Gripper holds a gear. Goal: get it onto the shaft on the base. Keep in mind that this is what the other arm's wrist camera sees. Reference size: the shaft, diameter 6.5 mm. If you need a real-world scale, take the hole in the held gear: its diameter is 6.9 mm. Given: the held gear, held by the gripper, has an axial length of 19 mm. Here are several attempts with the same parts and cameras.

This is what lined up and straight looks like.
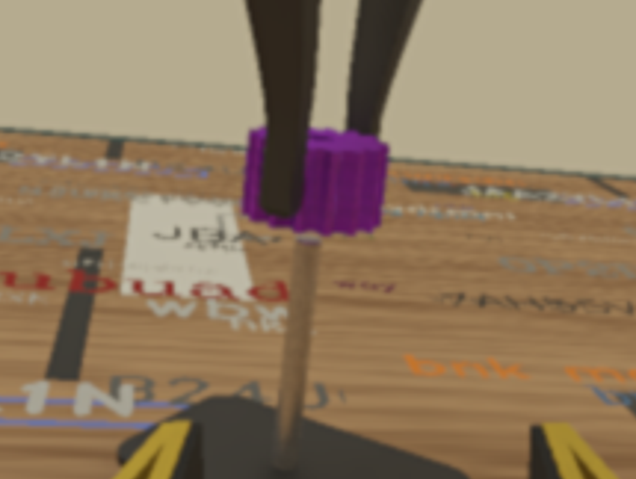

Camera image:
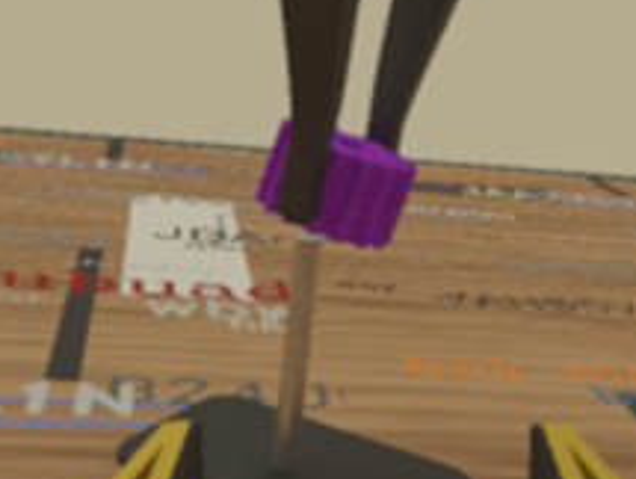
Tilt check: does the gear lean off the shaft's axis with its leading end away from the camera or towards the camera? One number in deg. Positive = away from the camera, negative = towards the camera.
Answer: 0
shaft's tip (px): (308, 238)
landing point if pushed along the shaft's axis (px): (319, 242)
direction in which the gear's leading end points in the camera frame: [-0.35, 0.92, 0.18]
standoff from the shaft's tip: 5.5 mm

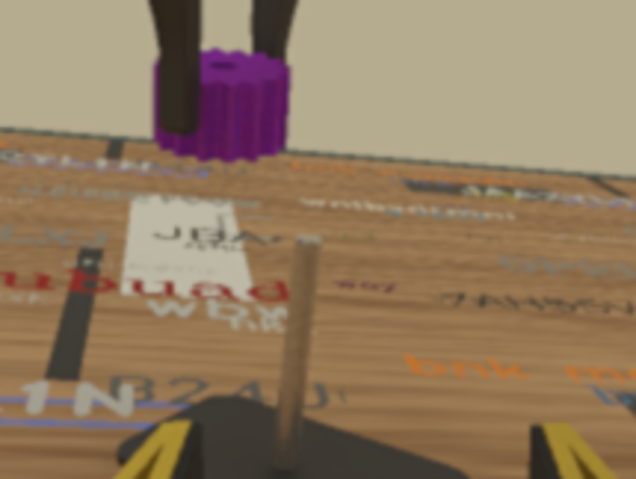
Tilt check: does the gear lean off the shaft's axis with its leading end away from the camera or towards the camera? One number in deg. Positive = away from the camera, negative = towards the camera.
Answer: 9
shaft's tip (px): (308, 238)
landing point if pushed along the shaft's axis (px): (214, 212)
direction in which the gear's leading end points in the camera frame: [-0.08, 0.93, 0.35]
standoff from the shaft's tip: 17.9 mm
